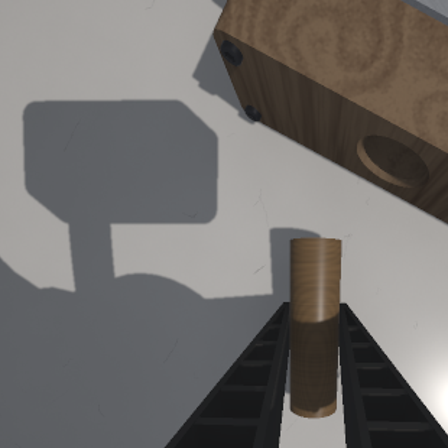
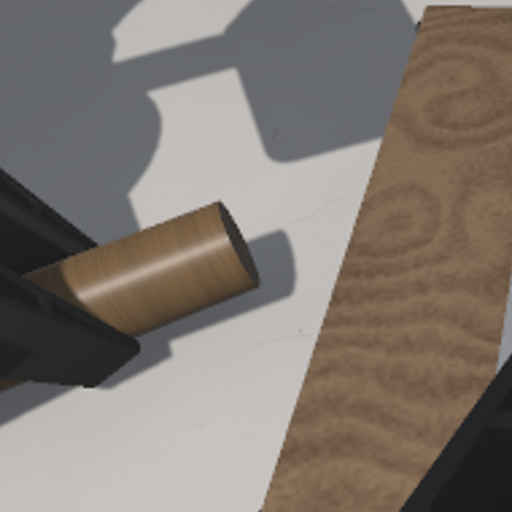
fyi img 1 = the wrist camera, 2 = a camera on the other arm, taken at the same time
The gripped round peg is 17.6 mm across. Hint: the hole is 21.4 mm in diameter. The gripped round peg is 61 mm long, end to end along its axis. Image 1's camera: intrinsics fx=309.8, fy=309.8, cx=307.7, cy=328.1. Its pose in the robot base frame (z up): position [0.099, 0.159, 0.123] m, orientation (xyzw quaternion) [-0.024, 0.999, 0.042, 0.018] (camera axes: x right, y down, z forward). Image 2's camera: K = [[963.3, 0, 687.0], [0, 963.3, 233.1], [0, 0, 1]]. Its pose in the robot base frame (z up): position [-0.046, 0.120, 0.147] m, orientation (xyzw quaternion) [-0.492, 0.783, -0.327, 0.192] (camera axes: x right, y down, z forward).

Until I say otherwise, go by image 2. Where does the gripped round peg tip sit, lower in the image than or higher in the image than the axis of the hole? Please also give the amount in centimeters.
0.4 cm higher
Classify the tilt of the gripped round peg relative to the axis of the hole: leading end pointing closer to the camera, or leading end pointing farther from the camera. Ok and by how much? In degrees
15° farther
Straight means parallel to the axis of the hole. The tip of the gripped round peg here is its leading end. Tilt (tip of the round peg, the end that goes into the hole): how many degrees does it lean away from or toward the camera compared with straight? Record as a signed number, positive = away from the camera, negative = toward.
15°
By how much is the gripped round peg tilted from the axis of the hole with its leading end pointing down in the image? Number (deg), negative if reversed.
-24
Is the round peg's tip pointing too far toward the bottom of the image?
No
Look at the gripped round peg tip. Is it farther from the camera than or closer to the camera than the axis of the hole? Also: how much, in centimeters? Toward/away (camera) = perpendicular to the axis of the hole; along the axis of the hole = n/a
1.1 cm farther
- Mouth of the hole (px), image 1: (391, 163)
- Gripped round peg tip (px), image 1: (315, 240)
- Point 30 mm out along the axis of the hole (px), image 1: (345, 250)
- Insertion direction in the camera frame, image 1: [0.47, -0.88, -0.09]
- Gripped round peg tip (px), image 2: (239, 244)
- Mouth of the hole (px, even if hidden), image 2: (388, 266)
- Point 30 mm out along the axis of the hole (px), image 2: (215, 265)
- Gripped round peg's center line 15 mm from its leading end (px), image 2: (156, 276)
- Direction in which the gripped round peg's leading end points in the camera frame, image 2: [0.88, -0.39, 0.27]
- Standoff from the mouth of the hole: 3.1 cm
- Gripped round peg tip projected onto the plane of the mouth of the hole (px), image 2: (405, 245)
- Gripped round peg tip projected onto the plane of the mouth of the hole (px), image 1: (360, 156)
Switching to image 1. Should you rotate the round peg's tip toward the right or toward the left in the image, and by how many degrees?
Toward the right, 27°
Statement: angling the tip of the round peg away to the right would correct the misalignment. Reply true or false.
true
